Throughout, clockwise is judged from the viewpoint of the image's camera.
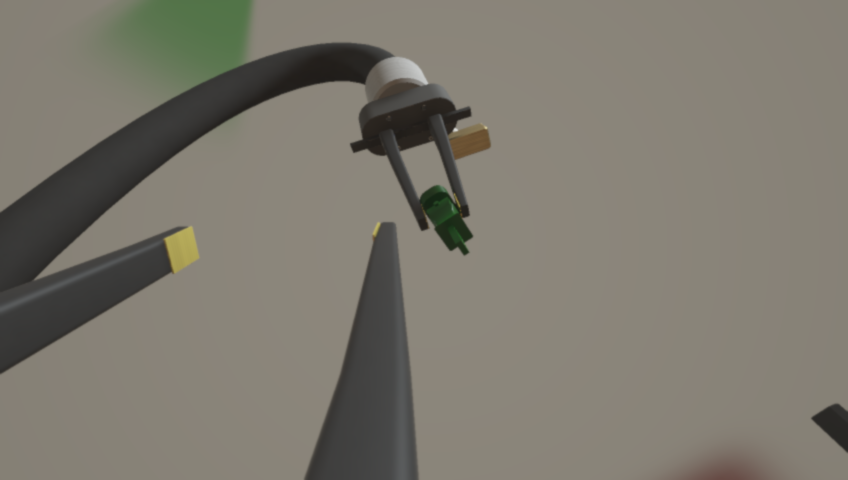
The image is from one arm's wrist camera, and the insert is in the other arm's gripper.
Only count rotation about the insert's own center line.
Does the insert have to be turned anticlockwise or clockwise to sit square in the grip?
Clockwise
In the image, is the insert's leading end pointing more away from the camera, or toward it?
Toward
